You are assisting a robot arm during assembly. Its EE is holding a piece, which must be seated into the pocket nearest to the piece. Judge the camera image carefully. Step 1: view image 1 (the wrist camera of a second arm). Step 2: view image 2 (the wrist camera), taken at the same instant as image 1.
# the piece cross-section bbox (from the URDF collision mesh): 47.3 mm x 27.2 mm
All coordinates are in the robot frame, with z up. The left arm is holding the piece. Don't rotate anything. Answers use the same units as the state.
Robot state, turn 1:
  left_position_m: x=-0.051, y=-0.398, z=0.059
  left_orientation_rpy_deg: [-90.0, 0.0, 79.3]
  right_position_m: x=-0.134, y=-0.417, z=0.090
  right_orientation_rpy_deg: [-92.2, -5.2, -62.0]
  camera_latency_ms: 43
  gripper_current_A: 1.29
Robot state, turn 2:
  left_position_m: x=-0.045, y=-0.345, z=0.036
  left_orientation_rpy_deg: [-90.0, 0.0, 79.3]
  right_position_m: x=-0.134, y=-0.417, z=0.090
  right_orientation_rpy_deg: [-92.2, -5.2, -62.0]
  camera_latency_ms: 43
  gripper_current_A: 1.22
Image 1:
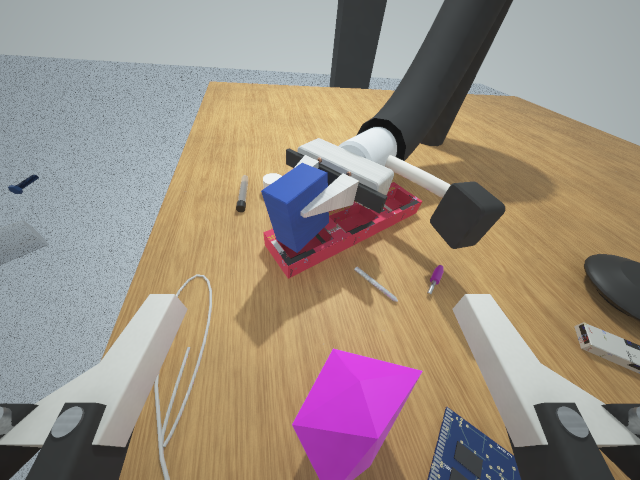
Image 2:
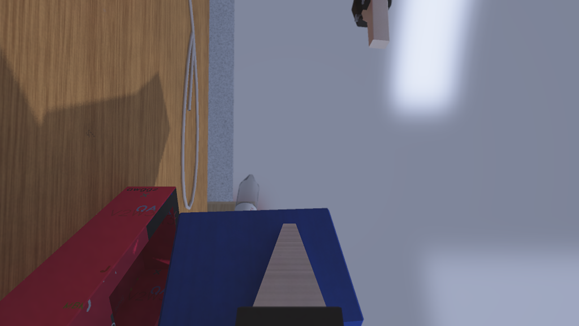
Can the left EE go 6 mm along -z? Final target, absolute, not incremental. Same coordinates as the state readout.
x=-0.045, y=-0.345, z=0.030
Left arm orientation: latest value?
[-90.0, 0.0, 79.3]
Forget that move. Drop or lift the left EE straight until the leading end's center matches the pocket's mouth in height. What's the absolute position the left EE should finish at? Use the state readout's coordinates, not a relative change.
x=-0.045, y=-0.345, z=0.030
